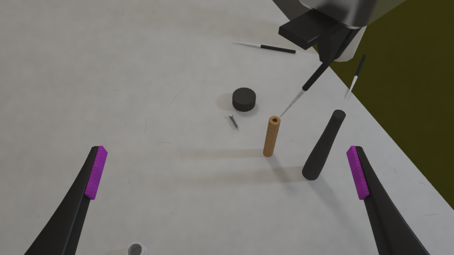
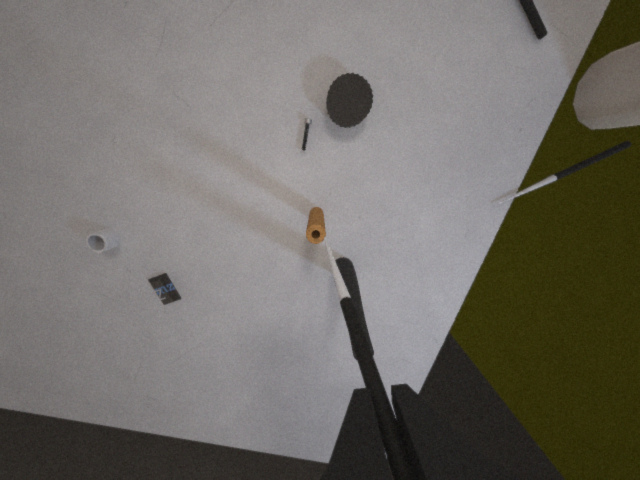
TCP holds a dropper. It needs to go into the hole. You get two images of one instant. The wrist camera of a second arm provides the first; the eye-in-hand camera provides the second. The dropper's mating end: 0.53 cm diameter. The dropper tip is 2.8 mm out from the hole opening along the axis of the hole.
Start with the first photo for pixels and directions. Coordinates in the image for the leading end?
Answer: (279,117)

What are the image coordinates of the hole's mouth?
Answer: (274,120)

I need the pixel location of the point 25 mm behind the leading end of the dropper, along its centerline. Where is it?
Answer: (290,105)

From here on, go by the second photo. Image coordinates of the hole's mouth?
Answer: (315,234)

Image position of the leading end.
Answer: (324,237)

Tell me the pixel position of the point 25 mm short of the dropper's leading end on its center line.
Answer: (332,261)

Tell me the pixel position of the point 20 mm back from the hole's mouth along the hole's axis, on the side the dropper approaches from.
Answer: (315,243)

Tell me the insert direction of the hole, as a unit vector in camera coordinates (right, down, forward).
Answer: [-0.02, -0.29, 0.96]

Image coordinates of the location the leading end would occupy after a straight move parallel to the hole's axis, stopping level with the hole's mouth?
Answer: (324,236)

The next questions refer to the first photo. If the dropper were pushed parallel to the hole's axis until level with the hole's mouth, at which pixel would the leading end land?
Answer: (279,118)

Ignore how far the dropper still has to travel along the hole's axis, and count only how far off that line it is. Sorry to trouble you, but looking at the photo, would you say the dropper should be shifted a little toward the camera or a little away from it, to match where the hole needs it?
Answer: toward

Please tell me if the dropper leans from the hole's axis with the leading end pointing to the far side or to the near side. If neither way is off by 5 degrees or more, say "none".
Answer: none

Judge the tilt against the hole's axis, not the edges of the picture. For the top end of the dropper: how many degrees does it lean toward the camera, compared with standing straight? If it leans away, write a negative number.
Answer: +3°

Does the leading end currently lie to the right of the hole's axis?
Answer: yes

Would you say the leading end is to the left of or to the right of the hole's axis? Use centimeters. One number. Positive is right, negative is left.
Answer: 0.49

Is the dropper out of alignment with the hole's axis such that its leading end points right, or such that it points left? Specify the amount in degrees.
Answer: 18 degrees left

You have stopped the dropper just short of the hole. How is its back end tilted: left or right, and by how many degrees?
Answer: Right, 18°

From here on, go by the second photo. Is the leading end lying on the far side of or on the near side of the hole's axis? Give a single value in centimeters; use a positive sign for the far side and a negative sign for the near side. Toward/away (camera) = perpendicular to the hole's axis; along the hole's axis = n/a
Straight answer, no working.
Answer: 0.17

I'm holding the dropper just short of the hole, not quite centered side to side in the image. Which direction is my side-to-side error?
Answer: Rightward.
